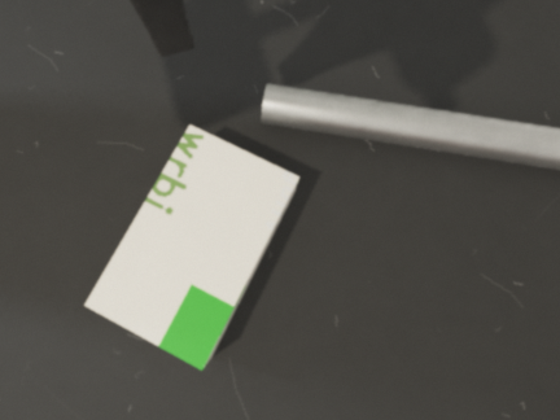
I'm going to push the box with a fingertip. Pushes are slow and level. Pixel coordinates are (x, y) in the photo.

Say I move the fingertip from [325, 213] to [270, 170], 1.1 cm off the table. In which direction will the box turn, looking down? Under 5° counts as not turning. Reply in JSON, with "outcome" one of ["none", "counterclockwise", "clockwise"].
{"outcome": "counterclockwise"}
